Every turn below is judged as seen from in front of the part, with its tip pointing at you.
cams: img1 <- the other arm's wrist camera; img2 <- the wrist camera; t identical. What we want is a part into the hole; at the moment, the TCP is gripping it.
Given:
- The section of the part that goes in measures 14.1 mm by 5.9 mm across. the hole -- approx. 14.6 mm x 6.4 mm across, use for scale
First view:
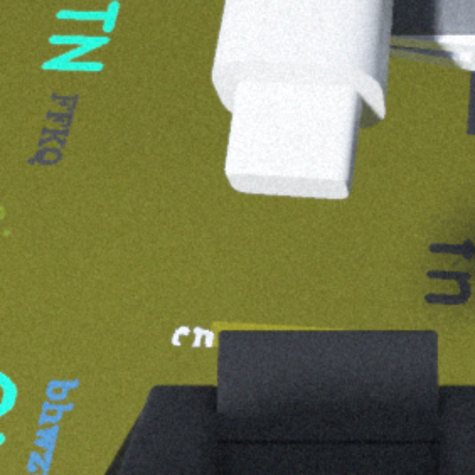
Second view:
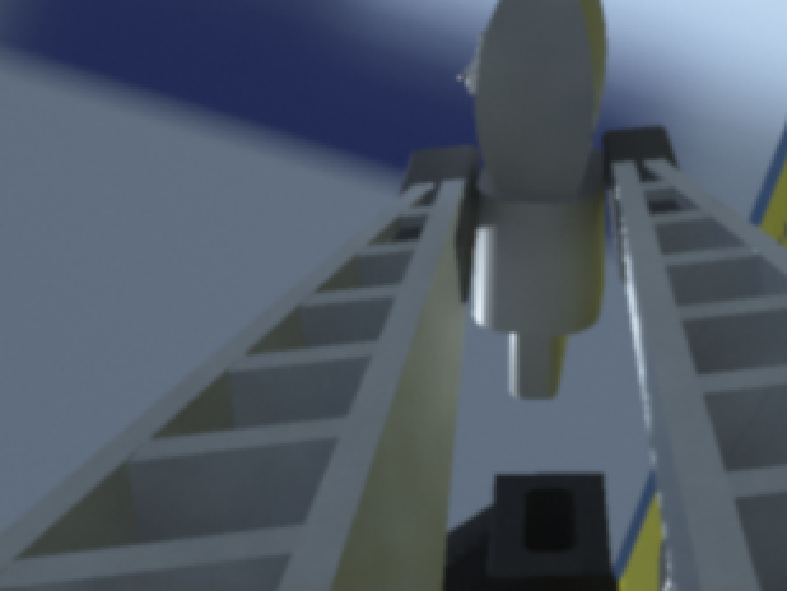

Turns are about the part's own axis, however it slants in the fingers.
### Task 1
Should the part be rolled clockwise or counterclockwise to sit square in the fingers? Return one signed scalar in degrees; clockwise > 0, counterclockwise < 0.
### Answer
8

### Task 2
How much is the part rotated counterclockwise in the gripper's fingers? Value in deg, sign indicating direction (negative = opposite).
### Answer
8

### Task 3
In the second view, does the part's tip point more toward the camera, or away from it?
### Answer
away
